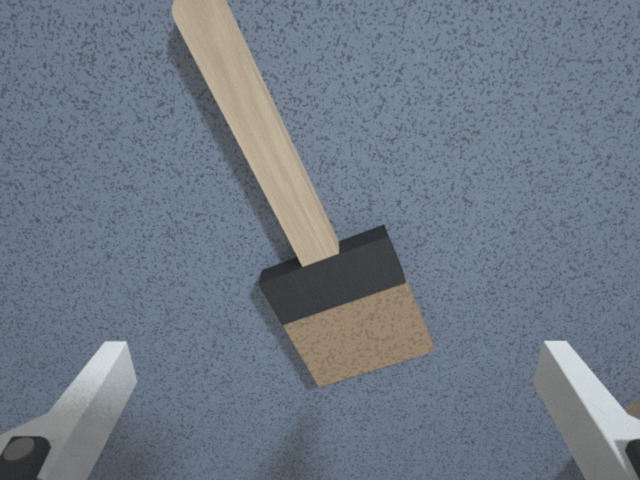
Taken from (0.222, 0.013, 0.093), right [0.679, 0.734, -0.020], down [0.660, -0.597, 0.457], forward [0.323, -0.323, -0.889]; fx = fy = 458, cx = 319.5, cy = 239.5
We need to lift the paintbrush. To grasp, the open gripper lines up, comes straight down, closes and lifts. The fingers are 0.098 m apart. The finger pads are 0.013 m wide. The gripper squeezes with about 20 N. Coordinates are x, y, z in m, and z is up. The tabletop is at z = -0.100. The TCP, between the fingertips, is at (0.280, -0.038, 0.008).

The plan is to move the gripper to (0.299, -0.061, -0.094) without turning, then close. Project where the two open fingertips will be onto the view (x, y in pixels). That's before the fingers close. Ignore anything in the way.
(220, 260) and (429, 258)

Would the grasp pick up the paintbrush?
Yes.
